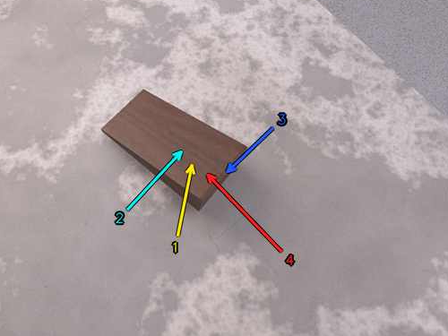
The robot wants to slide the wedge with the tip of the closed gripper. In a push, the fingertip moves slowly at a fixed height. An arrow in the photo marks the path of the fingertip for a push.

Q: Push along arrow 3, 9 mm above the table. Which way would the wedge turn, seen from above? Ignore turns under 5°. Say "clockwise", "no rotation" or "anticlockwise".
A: clockwise
